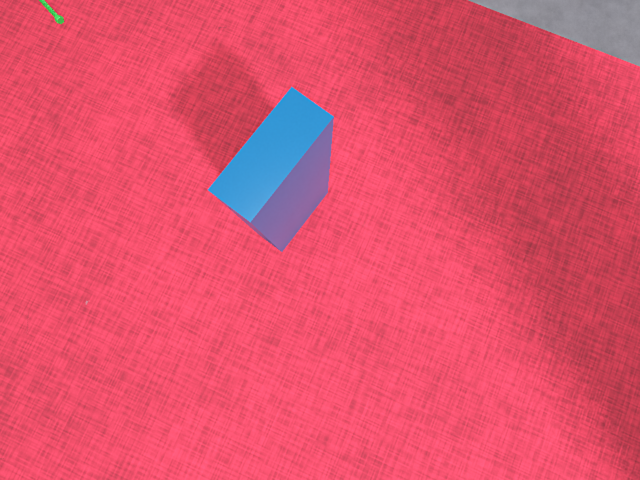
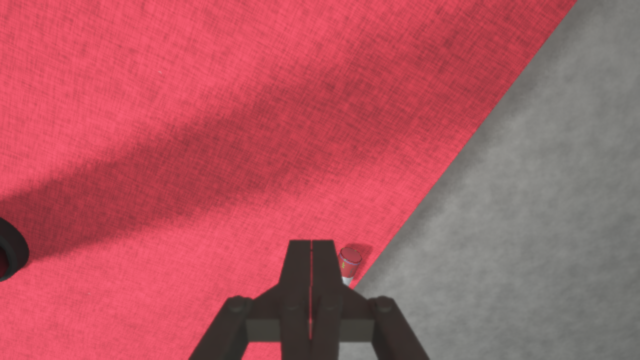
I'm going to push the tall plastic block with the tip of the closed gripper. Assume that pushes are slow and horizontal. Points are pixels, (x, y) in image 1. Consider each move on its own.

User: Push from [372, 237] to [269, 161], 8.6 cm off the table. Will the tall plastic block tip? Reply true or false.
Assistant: true

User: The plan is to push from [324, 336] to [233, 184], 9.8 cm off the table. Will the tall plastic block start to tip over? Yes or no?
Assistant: Yes
